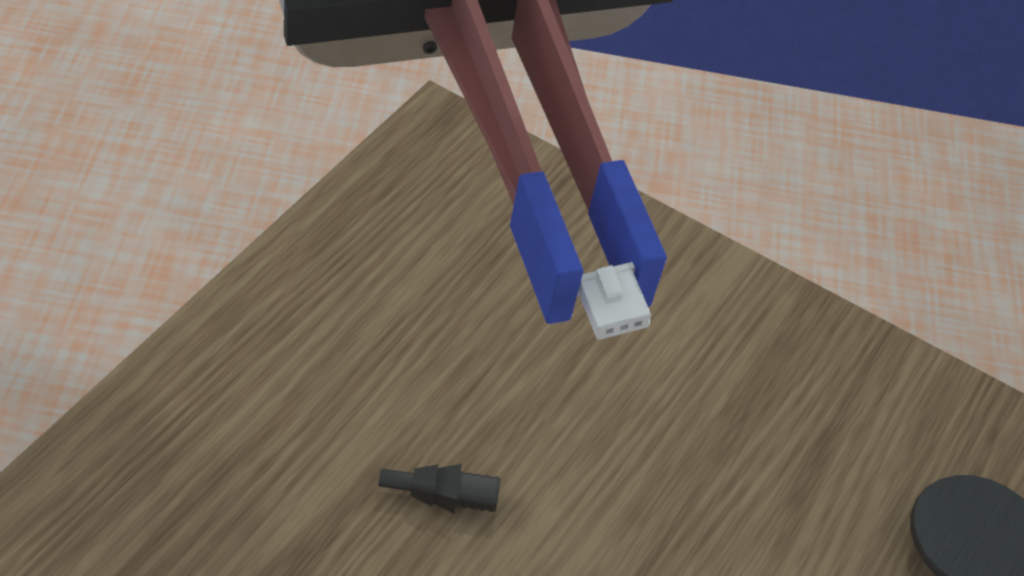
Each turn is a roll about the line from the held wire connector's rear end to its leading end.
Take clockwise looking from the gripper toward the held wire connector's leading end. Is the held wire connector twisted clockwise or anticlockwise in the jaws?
clockwise

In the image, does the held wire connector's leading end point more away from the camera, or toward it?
toward

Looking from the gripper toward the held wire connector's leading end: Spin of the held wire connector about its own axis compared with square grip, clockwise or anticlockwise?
clockwise

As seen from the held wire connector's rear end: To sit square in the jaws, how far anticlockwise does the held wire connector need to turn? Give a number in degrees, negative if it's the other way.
8
